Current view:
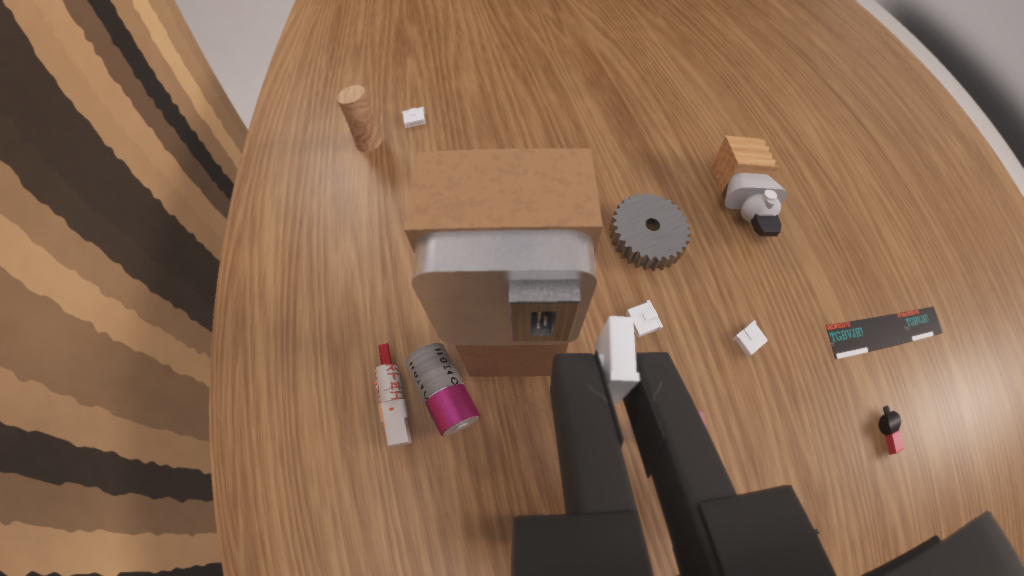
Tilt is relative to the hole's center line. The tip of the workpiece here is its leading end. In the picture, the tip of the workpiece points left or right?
right
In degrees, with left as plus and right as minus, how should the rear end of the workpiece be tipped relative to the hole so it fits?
-3°
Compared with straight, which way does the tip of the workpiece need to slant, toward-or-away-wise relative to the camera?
Toward the camera
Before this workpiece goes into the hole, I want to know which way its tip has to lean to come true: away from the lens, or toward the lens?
Toward the lens
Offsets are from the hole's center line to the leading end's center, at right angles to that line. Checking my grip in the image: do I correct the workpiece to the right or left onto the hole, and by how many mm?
Left, 19.9 mm
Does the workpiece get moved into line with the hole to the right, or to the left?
left
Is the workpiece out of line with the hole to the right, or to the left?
right
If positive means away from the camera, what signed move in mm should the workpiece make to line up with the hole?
+9.2 mm
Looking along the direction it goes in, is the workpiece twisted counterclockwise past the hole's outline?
No.
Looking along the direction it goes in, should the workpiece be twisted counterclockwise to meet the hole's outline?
Yes.
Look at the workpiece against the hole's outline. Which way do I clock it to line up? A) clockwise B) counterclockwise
B
